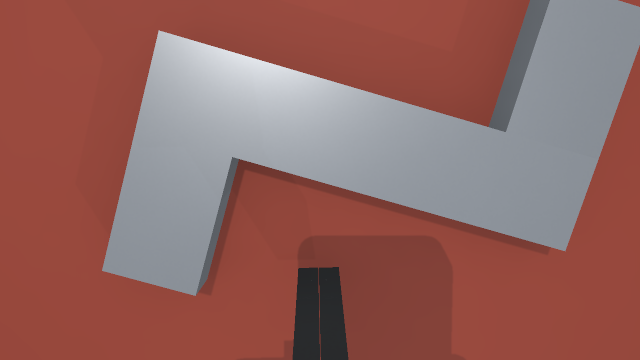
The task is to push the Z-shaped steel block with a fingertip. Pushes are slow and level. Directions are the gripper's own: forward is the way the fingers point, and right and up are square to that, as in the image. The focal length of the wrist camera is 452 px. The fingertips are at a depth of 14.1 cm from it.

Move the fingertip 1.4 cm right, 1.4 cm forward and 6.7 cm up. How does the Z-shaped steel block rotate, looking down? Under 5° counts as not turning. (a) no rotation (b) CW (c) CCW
b
